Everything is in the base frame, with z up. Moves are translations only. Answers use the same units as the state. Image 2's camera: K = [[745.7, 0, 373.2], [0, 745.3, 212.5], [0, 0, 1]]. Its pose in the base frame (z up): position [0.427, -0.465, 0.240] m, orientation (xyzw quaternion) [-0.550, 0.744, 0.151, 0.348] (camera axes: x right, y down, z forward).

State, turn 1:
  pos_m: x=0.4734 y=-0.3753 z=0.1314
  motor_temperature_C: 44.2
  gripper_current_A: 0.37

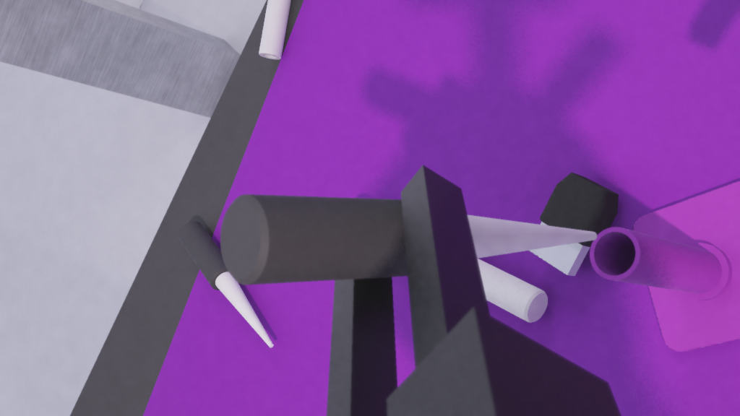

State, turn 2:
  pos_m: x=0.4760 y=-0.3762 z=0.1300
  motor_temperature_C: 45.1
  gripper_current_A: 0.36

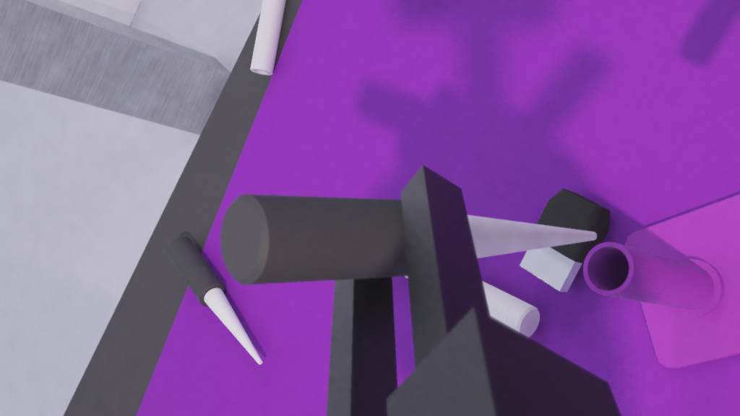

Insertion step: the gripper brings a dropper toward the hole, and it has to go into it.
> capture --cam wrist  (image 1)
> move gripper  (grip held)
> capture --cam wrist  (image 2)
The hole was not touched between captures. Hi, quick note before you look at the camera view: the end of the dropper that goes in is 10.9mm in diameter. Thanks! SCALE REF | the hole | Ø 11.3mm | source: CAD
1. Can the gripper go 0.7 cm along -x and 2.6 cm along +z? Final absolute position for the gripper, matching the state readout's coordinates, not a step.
x=0.4690 y=-0.3762 z=0.1560

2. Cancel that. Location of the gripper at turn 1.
x=0.4734 y=-0.3753 z=0.1314
